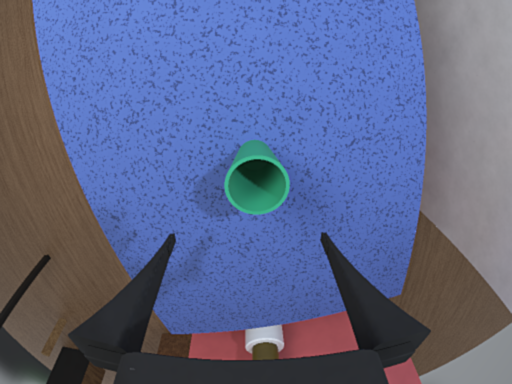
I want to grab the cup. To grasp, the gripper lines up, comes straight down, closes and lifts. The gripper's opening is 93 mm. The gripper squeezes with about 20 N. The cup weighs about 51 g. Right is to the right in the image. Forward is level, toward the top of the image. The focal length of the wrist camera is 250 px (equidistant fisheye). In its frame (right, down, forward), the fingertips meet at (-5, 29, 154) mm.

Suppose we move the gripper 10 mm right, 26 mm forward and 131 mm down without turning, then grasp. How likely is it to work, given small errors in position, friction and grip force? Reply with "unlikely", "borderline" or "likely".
unlikely

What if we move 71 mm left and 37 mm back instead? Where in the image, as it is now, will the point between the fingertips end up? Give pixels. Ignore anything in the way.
(153, 276)

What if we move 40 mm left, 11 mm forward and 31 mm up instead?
(170, 256)
